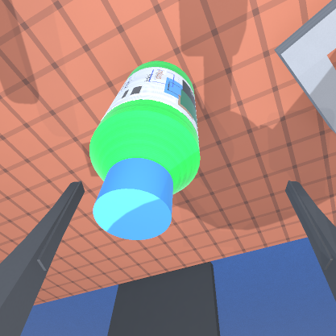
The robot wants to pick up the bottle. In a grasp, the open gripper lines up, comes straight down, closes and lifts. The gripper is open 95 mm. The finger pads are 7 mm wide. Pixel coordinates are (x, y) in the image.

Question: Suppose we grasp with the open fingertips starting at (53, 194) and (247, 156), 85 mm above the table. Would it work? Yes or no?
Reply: Yes
